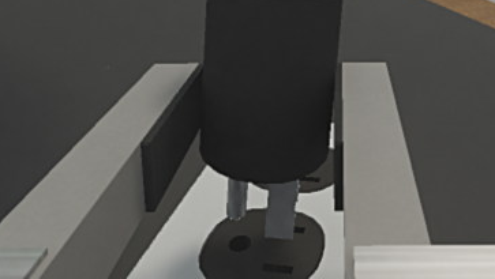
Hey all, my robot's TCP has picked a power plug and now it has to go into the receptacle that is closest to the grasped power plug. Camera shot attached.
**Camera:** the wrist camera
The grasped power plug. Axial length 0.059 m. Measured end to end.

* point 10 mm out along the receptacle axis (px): [262, 207]
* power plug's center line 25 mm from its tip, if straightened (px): [257, 117]
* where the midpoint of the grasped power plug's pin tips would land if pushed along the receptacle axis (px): [261, 244]
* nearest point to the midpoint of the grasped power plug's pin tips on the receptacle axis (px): [262, 217]

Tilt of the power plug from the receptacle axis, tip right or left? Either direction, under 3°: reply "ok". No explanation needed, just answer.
left

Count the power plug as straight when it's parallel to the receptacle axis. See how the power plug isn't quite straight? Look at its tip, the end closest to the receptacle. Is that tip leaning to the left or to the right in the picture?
Left

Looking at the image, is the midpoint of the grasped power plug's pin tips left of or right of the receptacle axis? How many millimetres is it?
0.5 mm left

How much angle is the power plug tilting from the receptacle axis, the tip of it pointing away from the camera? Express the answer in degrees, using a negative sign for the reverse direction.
1

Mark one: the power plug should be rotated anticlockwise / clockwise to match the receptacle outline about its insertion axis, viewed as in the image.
clockwise

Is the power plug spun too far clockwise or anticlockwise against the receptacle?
anticlockwise

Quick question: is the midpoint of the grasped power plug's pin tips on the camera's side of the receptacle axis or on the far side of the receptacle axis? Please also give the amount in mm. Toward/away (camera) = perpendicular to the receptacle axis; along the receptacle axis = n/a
0.6 mm to the far side
